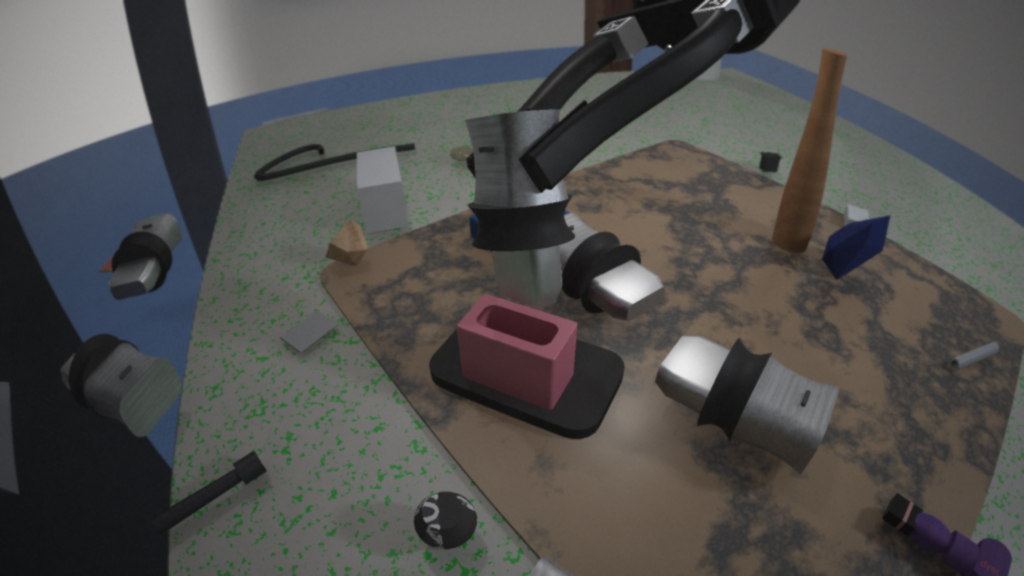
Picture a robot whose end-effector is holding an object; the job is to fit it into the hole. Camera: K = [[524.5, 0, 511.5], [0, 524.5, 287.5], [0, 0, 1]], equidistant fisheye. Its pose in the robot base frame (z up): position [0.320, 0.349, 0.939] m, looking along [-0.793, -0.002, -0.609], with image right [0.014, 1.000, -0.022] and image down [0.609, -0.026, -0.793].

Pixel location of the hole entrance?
[516, 324]

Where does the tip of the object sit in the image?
[528, 297]

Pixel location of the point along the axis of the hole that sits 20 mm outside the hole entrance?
[515, 283]

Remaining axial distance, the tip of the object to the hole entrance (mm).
9 mm

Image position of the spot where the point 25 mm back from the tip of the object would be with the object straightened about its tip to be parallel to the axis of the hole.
[528, 242]

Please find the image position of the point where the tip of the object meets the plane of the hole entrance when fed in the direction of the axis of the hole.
[528, 316]

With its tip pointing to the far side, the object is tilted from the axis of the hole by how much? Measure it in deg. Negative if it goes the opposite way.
-21

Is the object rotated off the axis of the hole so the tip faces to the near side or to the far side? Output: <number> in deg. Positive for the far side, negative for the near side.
-21

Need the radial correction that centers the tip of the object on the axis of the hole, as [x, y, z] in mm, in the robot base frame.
[4.4, -4.8, 0.0]

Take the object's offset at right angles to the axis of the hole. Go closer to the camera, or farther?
Closer.

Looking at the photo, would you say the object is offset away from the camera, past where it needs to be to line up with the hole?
Yes

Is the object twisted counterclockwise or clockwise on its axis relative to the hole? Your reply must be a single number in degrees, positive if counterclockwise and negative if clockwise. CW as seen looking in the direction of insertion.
-28

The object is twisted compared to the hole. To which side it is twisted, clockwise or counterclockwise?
Clockwise

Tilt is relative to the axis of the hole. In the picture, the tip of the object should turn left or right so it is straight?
left

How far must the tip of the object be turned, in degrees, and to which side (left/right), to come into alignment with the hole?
5 degrees, left

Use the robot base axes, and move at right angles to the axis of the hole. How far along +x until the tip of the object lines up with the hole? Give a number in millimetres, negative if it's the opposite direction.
4

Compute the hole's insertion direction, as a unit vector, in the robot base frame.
[0.00, 0.00, -1.00]

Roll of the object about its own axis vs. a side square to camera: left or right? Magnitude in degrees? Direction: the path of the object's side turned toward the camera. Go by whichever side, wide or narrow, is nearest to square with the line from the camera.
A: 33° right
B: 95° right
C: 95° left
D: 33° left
A
